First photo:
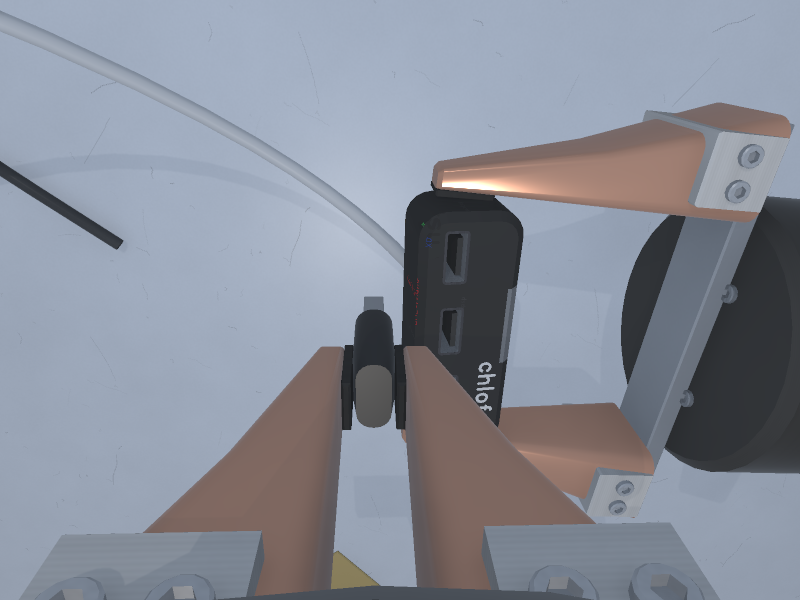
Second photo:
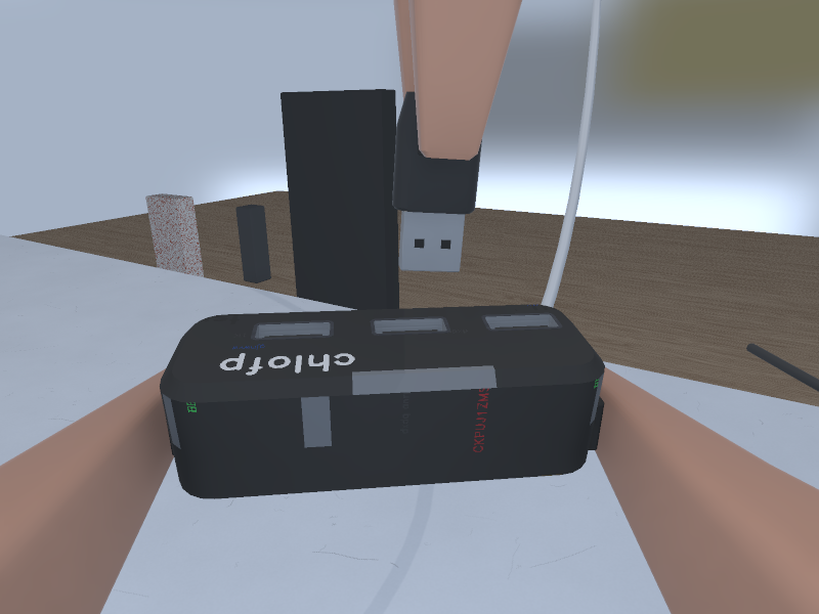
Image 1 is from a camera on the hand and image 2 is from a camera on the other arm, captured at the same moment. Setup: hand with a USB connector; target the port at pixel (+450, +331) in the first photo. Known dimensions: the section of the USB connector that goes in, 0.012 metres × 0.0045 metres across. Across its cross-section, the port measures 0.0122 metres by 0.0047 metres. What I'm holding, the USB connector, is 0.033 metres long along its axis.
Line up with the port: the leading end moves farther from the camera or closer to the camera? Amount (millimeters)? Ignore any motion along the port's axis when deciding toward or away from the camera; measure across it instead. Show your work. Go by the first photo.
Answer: The first photo: leading end at (373, 319), port at (450, 331)
The second photo: leading end at (428, 268), port at (410, 325)
Let g be the gap along the axis, d the offset away from the first photo's camera, and s the offset to the right in the first photo
s ≈ -16.5 mm
In the first photo it looks -10.7 mm out along the axis: 0.55 g + 0.83 d + 0.09 s = -10.7
In the second photo it looks 11.7 mm out along the axis: 0.88 g - 0.22 d - 0.42 s = 11.7
Solving: g = 2.3 mm, d = -12.6 mm
So: Farther, 12.6 mm
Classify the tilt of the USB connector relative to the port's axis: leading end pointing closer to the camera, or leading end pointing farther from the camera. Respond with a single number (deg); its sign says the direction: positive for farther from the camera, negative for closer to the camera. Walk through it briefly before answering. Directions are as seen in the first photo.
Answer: Leading end at (373, 319)
30 mm back along its center line: (373, 387)
If it were straight, that would be at (393, 394)
The difference has a component of 12.6 px closer to the camera
At about 4.35 px/mm, that's 12.6 / 4.35 = 2.9 mm
Its back end leans asin(2.9 / 30) = 6° that way, so its leading end points farther from the camera
So: 6
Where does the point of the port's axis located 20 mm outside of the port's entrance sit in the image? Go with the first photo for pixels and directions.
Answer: (473, 376)
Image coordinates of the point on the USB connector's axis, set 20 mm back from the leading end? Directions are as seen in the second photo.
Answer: (436, 168)
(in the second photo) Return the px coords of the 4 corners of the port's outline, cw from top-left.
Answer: (373, 320), (442, 318), (447, 331), (375, 333)
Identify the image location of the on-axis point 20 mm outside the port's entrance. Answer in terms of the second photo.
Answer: (412, 213)
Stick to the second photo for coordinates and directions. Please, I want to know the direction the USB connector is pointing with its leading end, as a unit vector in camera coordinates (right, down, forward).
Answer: [-0.07, 0.94, 0.32]
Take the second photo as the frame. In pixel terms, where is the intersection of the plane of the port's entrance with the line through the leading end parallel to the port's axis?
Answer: (428, 279)
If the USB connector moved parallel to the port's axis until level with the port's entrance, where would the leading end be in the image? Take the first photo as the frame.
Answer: (372, 314)
